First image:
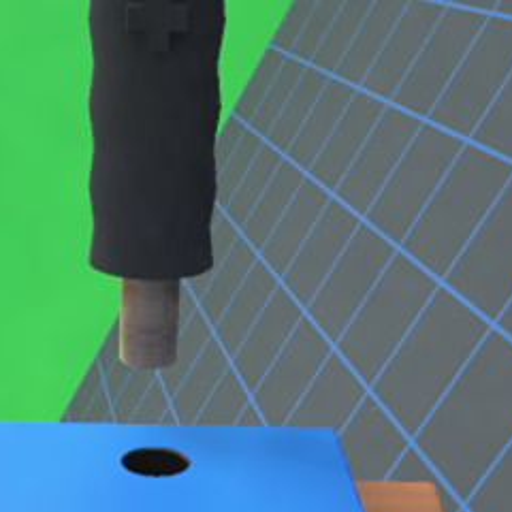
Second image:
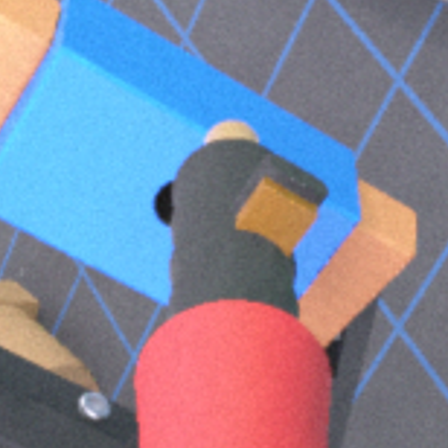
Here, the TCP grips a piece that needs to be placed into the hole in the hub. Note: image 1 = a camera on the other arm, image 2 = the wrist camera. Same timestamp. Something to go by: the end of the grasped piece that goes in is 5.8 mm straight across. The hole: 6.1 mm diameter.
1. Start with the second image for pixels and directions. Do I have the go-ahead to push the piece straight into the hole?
Not yet. Move the piece 5.2 mm left and 10.3 mm away from the camera. Then push it straight in.
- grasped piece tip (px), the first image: [148, 359]
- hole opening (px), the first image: [155, 461]
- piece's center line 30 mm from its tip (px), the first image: [156, 33]
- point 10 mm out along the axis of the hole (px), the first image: [158, 360]
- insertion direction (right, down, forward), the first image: [-0.01, 0.88, 0.48]
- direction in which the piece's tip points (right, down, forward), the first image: [-0.01, 0.88, 0.48]
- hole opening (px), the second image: [182, 205]
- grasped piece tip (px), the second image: [231, 145]
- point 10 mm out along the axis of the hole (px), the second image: [180, 253]
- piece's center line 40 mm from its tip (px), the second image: [233, 372]
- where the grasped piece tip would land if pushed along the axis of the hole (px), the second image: [231, 119]
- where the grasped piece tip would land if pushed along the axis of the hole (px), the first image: [147, 411]
